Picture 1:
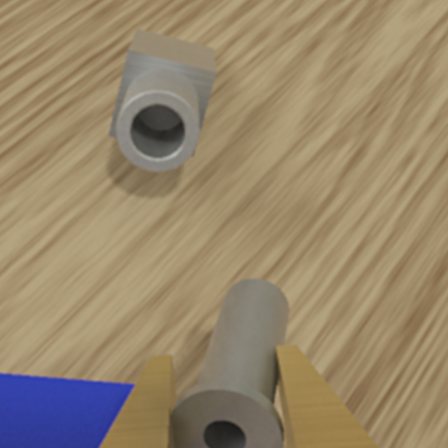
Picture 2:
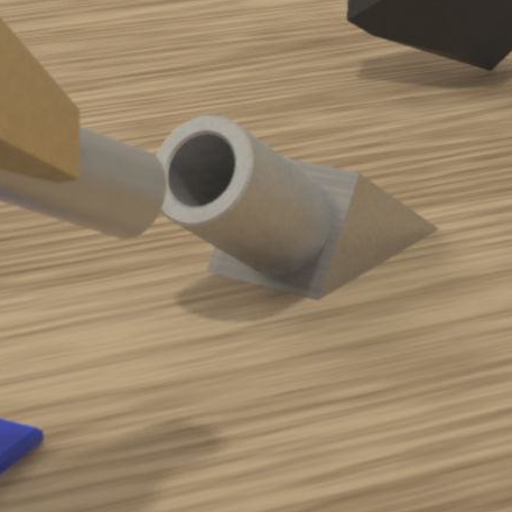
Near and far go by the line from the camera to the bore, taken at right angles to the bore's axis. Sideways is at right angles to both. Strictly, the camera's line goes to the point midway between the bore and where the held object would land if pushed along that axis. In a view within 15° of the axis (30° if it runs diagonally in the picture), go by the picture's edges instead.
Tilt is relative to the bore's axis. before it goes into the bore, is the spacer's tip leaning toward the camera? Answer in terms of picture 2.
yes

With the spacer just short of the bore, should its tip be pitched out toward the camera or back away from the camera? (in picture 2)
Back away from the camera

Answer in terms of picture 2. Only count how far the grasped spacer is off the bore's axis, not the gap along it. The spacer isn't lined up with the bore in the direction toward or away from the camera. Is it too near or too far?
Too near

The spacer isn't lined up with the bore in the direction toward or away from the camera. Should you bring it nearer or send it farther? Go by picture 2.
Farther

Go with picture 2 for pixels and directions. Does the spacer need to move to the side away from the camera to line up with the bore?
Yes

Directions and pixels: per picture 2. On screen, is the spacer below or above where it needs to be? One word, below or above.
below

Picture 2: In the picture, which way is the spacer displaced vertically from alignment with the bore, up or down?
Down

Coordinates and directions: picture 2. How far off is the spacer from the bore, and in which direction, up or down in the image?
7 mm down

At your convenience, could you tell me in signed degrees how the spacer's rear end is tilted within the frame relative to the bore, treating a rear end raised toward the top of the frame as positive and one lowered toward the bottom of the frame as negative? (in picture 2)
-9°

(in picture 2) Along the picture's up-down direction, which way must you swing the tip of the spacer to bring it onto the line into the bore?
Downward
